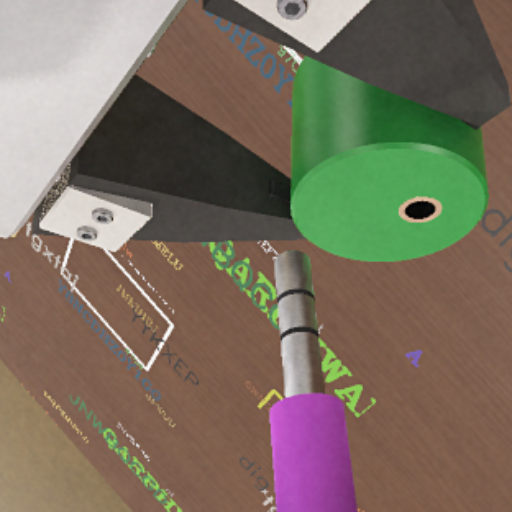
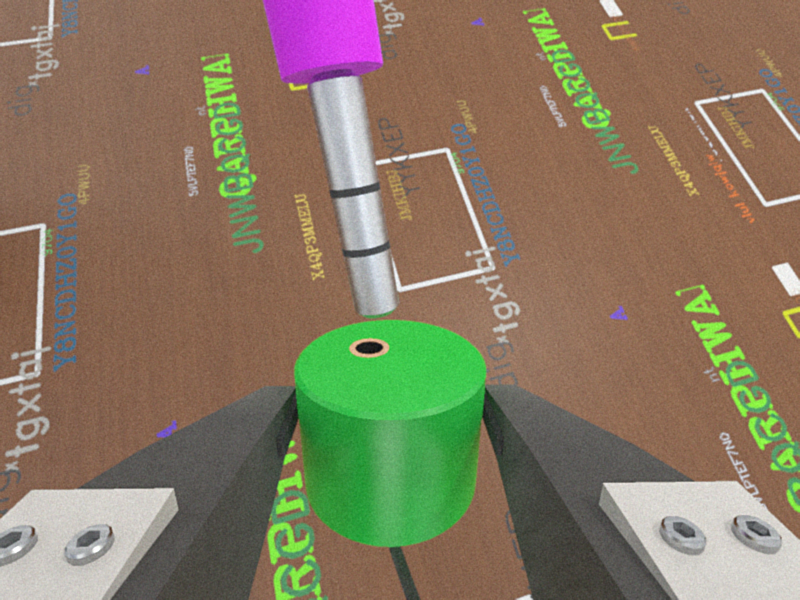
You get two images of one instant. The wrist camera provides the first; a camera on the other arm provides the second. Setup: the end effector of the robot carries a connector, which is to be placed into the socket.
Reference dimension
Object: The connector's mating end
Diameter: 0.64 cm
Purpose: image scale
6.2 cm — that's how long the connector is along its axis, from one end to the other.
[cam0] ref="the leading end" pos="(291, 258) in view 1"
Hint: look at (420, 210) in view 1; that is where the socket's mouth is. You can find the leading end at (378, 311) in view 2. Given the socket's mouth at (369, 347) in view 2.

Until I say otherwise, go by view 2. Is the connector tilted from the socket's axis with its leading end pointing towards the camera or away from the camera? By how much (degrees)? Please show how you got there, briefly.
If it were straight, the connector would be seen about 67° from end-on
It's seen about 67° from end-on
Its rear end leans 67 - 67 = 0°
Final answer: 0°

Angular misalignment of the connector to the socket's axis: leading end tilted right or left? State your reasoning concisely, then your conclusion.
Leading end at (378, 311)
30 mm back along its center line: (332, 73)
If it were straight, that would be at (374, 70)
The difference has a component of 42.3 px left
At about 8.81 px/mm, that's 42.3 / 8.81 = 4.8 mm
Its rear end leans asin(4.8 / 30) = 9° that way, so its leading end points right
Final answer: right

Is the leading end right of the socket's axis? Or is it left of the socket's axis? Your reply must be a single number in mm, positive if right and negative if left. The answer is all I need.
1.7

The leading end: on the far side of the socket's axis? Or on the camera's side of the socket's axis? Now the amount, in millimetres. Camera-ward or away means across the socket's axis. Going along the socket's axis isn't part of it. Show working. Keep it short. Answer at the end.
View 2: leading end at (378, 311), socket at (369, 347)
View 1: leading end at (291, 258), socket at (420, 210)
Let g be the gap along the axis, d the offset away from view 2's camera, and s the offset to the right in view 2
s ≈ 1.7 mm
In view 2 it looks 5.0 mm out along the axis: 0.88 g + 0.47 d = 5.0
In view 1 it looks -22.8 mm across the axis (right is positive): 0.68 d - 0.73 s = -22.8
Solving: g = 22.6 mm, d = -31.7 mm
Final answer: camera's side, 31.7 mm
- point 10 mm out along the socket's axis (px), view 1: (422, 250)
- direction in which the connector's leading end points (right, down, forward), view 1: [-0.10, -0.88, 0.46]
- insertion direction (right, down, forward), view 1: [0.00, -0.94, 0.35]
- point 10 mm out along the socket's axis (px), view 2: (368, 307)
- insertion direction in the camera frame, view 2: [-0.01, 0.93, 0.37]
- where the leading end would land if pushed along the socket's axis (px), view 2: (380, 439)
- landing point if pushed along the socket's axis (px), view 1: (293, 154)
